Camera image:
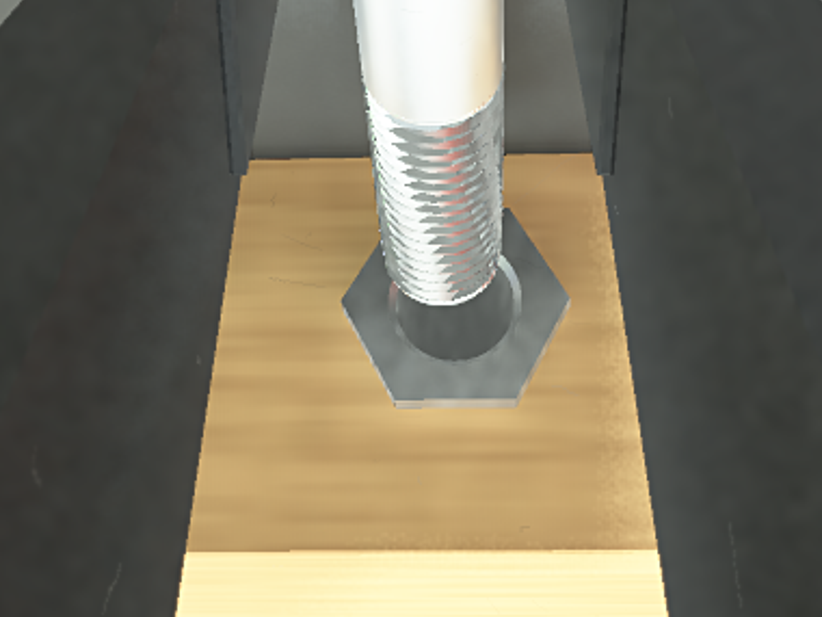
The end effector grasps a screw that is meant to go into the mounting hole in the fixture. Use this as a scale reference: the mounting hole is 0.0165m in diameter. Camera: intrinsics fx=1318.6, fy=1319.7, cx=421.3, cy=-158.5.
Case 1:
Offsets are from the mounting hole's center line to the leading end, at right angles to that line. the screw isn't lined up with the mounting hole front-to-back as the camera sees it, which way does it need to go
forward, toward the camera

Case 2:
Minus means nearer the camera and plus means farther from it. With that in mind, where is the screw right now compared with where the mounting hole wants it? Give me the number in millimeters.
+1.7 mm

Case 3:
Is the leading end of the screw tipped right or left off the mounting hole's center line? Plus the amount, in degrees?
left, 1°

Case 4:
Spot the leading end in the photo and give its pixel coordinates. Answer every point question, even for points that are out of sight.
x=442, y=251

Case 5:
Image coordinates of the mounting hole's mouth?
x=454, y=299

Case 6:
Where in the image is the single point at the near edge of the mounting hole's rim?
x=460, y=357

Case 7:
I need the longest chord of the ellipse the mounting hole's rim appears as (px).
119 px

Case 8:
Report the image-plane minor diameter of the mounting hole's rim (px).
113 px

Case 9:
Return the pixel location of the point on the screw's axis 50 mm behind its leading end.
x=430, y=29

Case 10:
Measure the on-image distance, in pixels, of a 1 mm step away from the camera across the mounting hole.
6.9

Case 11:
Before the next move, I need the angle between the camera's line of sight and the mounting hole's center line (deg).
25°

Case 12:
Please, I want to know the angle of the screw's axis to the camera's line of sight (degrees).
27°

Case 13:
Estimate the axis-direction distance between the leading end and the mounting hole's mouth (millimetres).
10.7 mm

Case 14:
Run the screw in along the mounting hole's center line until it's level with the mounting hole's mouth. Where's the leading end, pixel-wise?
x=446, y=288

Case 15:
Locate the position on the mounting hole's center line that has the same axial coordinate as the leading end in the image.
x=451, y=262

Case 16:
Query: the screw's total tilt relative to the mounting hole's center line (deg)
2°

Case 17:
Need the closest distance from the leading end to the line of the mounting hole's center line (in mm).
2.0 mm
